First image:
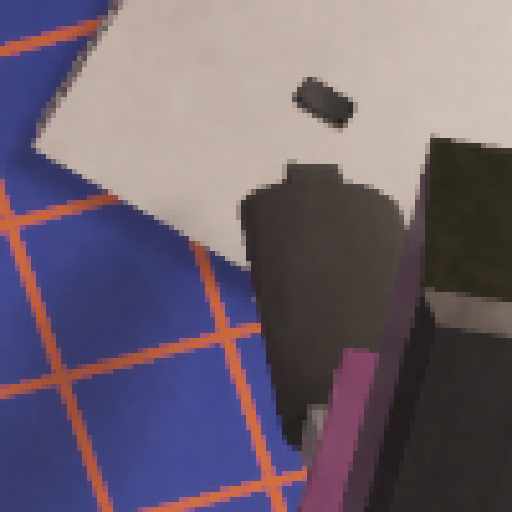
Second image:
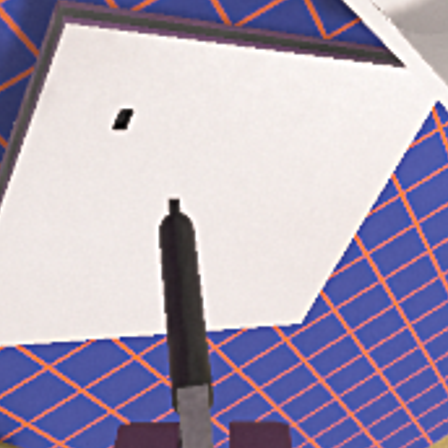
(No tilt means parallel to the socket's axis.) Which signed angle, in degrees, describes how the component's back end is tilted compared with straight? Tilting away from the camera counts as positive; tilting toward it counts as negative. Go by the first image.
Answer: +14°
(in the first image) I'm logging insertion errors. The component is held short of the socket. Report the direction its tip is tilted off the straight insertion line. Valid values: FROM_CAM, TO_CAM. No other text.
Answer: TO_CAM
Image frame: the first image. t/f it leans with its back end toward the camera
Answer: false
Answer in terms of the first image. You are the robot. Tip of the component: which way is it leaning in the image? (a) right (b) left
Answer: b
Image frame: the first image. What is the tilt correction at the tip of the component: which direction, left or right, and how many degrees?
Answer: Right, 4°
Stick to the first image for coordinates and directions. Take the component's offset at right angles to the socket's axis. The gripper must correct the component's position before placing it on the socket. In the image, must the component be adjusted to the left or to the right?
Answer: To the right
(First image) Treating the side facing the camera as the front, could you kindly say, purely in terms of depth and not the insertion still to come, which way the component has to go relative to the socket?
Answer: Toward the back
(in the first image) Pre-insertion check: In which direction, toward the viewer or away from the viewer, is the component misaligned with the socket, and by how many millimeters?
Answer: Toward the viewer, 3 mm
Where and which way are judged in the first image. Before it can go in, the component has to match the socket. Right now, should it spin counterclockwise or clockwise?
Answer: clockwise
